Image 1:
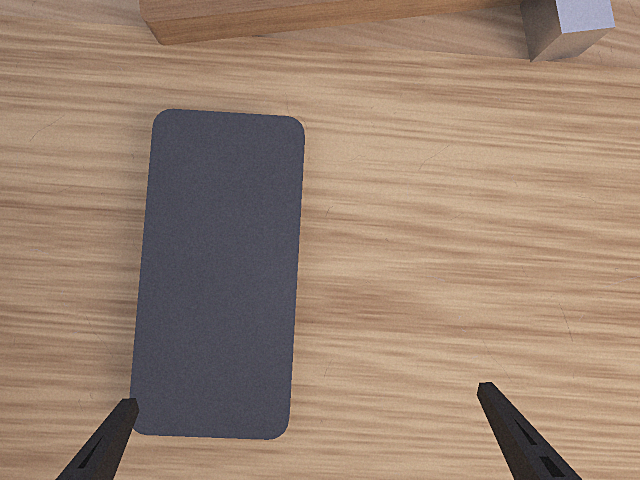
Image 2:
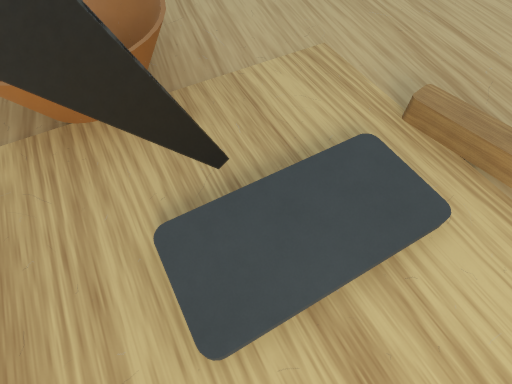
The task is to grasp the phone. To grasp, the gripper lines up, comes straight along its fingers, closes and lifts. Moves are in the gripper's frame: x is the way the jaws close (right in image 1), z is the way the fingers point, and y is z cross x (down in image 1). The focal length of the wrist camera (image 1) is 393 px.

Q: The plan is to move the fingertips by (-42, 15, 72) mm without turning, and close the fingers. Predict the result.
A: It's held firmly, and lifts cleanly.
